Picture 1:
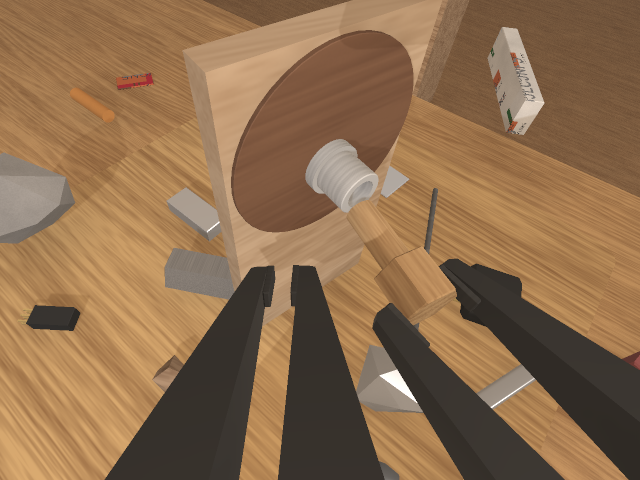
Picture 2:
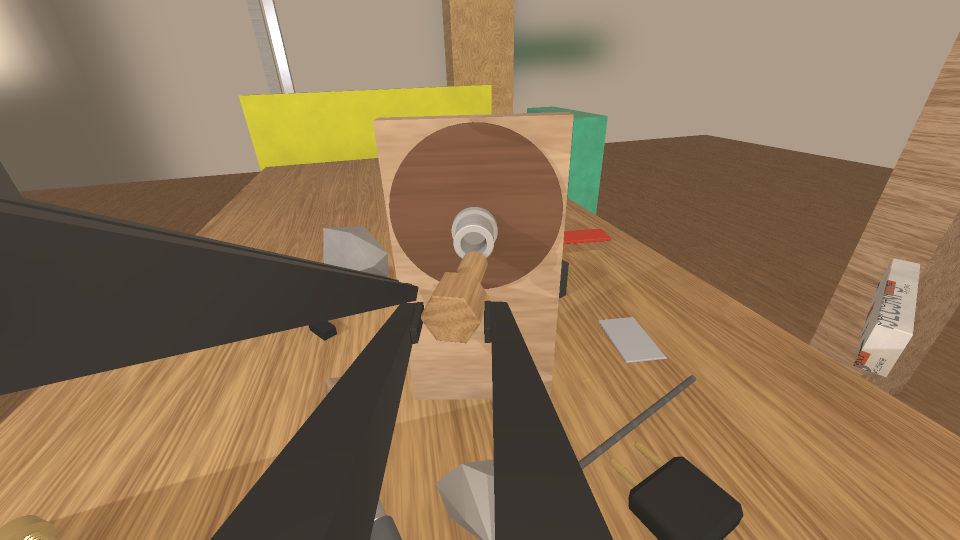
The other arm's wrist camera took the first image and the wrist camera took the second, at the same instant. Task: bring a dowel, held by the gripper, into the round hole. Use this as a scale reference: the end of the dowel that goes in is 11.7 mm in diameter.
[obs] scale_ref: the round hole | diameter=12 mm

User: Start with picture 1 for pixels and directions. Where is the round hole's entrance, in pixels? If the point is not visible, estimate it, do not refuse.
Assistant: (360, 194)
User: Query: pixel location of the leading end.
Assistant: (359, 210)
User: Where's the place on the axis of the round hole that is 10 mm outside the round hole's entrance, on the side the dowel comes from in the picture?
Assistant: (379, 211)
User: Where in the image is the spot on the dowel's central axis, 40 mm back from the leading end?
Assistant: (421, 295)
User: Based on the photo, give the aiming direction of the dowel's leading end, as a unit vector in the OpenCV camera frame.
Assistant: [-0.46, -0.75, 0.48]
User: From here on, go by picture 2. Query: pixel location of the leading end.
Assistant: (474, 262)
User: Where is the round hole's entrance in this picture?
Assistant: (473, 244)
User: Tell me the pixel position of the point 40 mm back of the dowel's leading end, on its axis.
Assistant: (453, 312)
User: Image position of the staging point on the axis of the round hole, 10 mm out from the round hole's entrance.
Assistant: (472, 253)
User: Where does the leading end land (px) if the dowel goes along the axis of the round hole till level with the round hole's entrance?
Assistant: (475, 261)
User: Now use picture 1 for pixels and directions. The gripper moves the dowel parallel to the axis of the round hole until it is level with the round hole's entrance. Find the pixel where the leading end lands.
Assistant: (357, 208)
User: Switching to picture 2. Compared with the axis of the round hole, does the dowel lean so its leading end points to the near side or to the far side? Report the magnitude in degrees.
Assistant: near side, 2°
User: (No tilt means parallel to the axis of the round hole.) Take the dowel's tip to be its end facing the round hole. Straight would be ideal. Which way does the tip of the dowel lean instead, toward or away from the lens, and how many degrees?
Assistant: Toward the lens, 2°
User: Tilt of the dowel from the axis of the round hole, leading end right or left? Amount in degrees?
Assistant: right, 10°
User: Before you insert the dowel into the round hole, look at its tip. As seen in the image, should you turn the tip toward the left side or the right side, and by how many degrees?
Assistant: The left side, 10 degrees
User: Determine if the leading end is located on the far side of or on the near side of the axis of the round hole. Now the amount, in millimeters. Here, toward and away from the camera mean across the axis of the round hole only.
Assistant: far side, 8.5 mm
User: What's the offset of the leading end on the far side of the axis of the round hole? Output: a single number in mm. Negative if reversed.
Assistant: 8.5
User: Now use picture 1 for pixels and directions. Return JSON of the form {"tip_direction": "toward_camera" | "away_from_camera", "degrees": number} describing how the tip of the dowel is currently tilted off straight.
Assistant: {"tip_direction": "away_from_camera", "degrees": 5}
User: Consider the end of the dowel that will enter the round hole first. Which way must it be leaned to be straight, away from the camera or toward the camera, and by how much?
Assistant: Toward the camera, 5°
